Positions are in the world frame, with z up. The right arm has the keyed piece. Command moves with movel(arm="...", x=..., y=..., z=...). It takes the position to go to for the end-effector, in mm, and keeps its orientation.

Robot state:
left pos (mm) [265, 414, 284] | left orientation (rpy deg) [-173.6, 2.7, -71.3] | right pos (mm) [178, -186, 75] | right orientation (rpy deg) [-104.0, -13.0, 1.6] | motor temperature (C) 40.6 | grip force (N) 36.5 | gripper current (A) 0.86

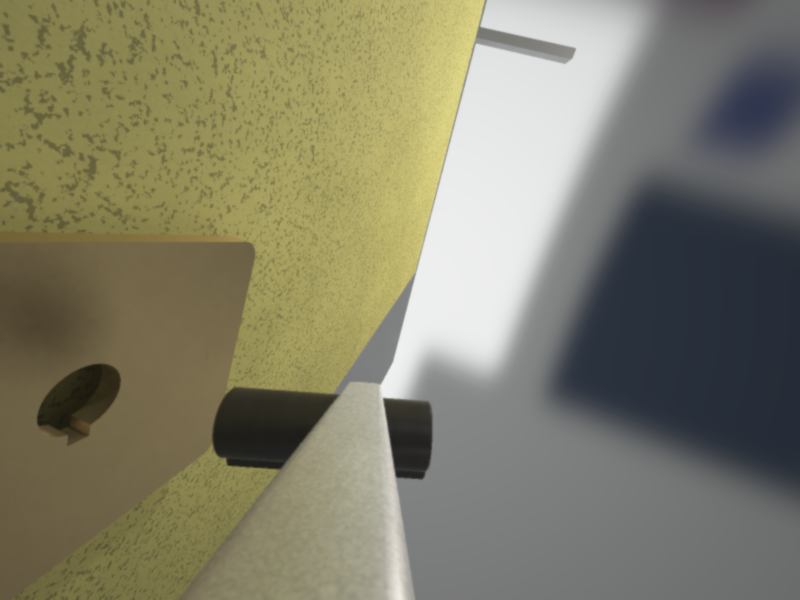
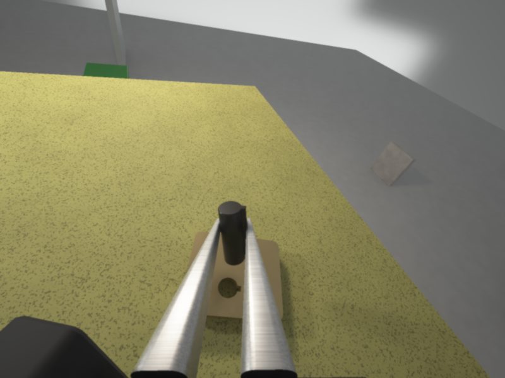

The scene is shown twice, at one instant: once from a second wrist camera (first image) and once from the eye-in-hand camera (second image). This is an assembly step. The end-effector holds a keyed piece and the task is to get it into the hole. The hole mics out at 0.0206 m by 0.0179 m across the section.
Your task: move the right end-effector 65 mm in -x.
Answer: movel(arm="right", x=113, y=-186, z=75)
